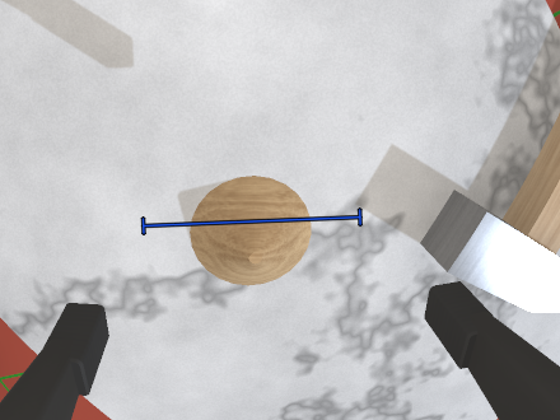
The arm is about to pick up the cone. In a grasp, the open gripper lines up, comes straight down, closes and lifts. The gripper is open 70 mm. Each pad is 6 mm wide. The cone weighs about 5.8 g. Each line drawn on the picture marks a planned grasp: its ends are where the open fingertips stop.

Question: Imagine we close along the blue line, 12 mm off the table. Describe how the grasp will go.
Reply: It slips out as the fingers close.
